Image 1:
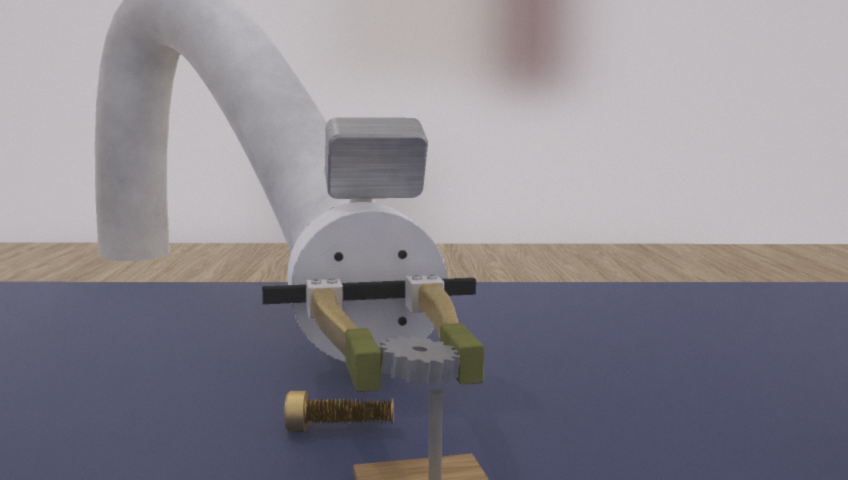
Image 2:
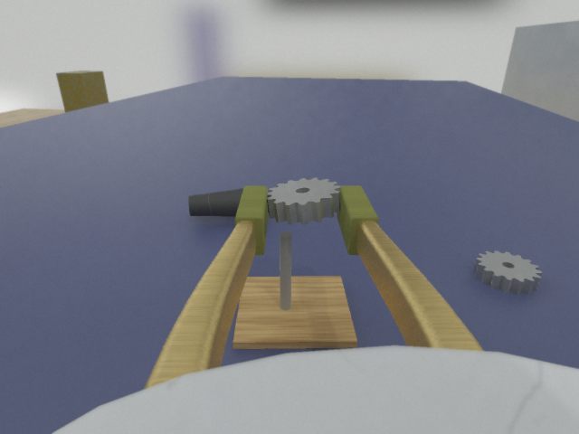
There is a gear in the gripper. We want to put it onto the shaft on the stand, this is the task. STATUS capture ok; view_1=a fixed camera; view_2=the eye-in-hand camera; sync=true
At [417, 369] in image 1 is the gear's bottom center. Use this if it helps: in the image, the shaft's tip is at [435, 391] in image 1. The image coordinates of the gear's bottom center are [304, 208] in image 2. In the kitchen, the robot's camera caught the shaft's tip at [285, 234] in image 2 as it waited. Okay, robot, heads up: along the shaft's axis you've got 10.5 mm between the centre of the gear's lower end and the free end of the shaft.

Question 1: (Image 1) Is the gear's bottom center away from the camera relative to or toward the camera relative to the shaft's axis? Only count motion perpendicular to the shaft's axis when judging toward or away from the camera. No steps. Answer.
Toward
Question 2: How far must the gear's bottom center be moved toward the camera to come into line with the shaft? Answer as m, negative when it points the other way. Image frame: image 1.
-0.005
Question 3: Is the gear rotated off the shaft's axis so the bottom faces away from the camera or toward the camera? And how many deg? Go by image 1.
1° toward
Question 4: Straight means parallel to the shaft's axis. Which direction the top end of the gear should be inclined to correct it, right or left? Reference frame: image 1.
It should be inclined to the left.
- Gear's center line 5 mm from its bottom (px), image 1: [418, 357]
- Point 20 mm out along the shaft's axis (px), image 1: [436, 341]
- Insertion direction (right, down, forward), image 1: [-0.01, 0.99, 0.17]
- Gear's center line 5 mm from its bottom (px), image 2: [303, 197]
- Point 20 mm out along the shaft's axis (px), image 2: [285, 189]
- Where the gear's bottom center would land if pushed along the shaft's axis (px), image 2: [304, 231]
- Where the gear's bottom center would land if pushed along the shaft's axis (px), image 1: [417, 396]
